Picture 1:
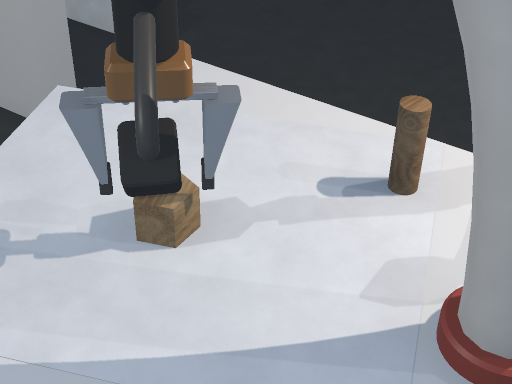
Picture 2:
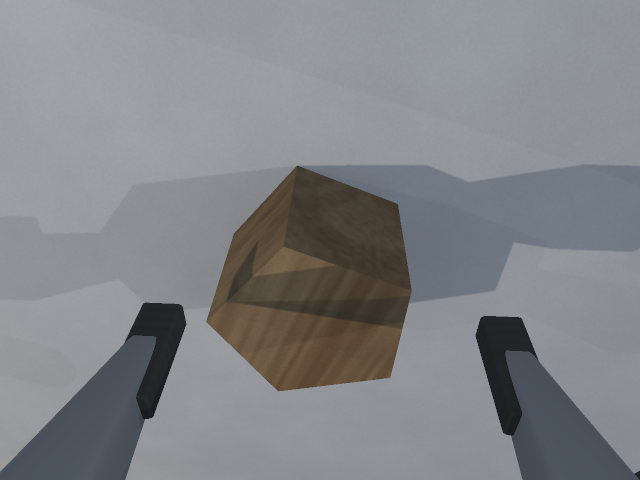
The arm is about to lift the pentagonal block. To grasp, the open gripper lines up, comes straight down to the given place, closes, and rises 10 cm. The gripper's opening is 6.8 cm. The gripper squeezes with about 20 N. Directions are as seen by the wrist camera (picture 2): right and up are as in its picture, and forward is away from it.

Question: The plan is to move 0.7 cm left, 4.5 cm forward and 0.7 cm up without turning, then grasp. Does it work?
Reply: Yes

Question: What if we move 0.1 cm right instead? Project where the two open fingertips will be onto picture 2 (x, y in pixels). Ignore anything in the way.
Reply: (191, 314) and (483, 325)
